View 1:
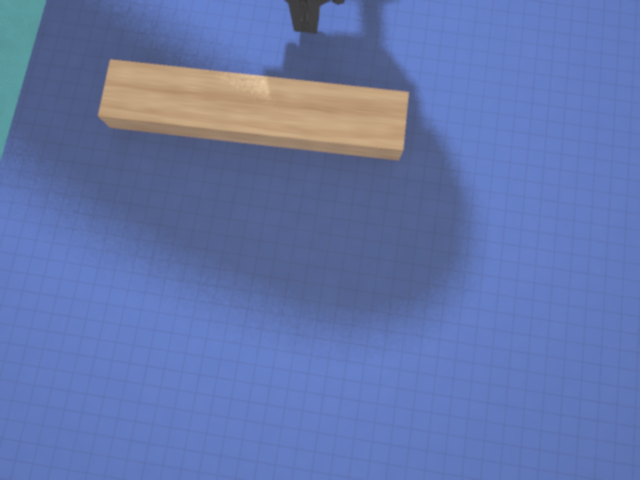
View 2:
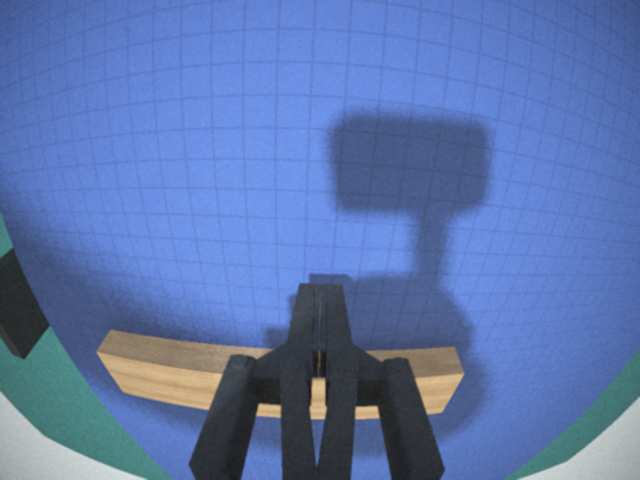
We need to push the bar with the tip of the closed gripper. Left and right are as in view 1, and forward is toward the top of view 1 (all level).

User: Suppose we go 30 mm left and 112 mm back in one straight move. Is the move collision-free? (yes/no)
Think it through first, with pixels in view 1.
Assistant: Path of the gripper's tip: (306, 23) to (261, 176)
Height above the table: 13 mm to 13 mm
After 40 mm, a finger hits the bar at (289, 83).
Answer: no
